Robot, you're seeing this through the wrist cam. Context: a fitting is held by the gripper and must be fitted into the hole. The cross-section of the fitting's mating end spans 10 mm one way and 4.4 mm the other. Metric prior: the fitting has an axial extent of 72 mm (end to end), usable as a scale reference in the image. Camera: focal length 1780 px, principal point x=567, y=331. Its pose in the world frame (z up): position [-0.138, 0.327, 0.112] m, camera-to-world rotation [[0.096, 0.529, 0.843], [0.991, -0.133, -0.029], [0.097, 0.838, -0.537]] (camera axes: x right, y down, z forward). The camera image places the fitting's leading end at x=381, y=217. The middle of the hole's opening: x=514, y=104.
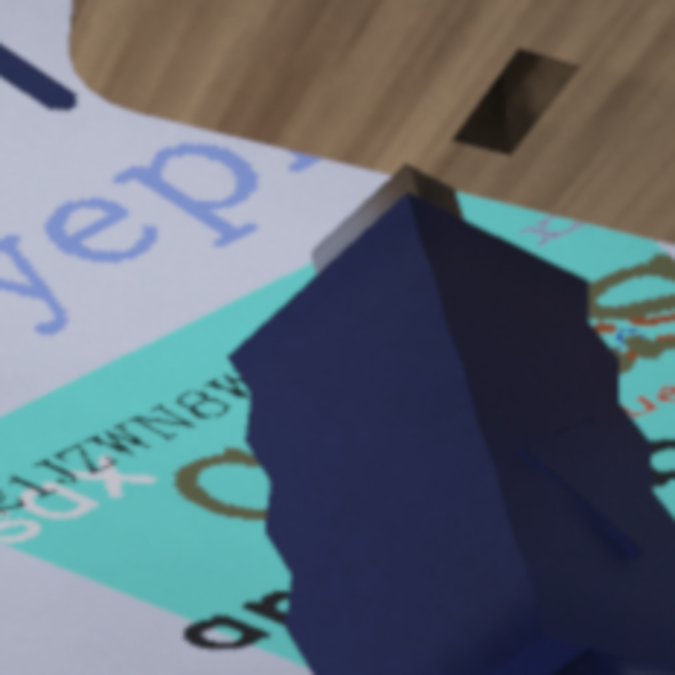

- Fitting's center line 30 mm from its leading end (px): x=493, y=591
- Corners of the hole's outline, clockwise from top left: x=518, y=47, x=581, y=65, x=510, y=156, x=450, y=140
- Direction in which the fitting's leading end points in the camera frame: [-0.28, -0.76, 0.59]
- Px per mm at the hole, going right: 14.7
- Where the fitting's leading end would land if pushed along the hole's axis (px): x=377, y=148
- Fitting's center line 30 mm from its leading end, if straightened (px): x=401, y=627
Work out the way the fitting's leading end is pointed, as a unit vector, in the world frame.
[0.06, -0.19, -0.98]
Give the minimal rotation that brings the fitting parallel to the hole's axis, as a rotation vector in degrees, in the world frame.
[11, 4, 0]
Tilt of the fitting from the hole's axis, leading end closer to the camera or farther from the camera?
Farther
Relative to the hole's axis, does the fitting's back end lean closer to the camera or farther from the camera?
Closer
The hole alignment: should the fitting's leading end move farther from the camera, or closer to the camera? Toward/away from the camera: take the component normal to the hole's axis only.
Closer
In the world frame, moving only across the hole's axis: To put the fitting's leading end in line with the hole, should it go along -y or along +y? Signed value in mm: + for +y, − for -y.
10.0
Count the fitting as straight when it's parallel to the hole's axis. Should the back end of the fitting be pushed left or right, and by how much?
Left, 11°
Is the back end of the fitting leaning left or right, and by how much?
Right, 11°
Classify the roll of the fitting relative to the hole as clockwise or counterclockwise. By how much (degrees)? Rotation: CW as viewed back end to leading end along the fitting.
Clockwise, 19°
